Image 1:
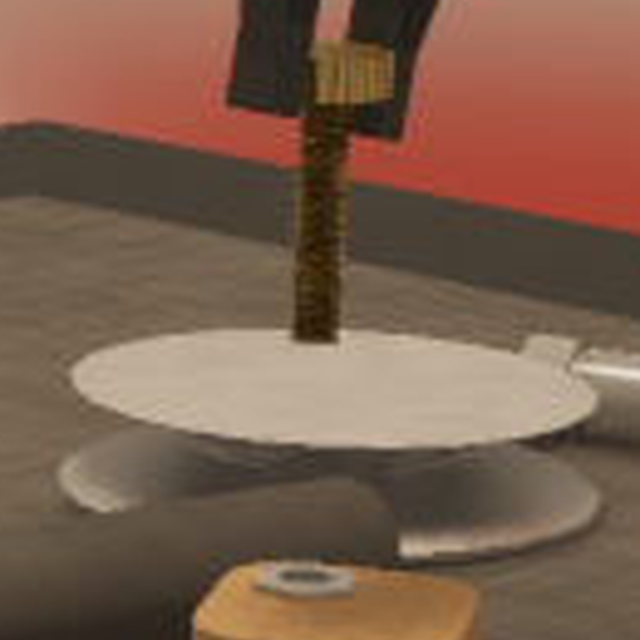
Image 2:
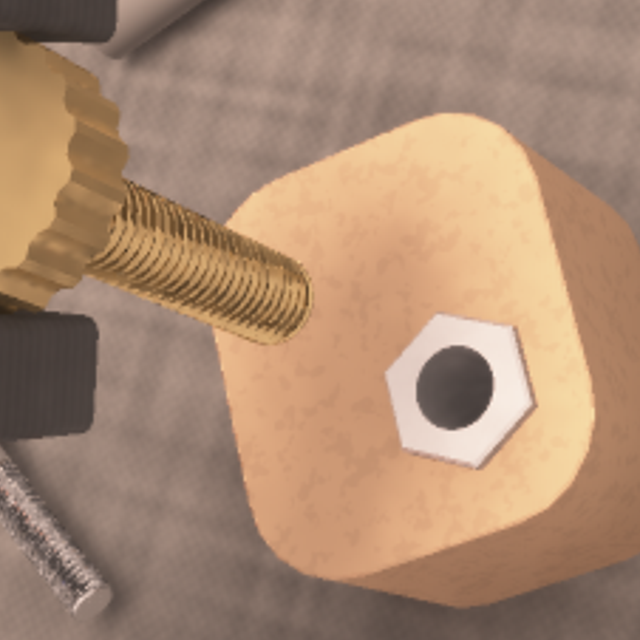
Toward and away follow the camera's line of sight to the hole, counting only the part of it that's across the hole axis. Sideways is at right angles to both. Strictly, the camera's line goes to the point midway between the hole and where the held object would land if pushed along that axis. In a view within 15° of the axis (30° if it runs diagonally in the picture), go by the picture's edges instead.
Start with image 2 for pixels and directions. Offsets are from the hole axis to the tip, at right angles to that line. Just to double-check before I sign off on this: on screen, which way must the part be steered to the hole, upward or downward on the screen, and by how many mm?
Downward, 1 mm

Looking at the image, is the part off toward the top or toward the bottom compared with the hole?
It's off toward the top of the image.
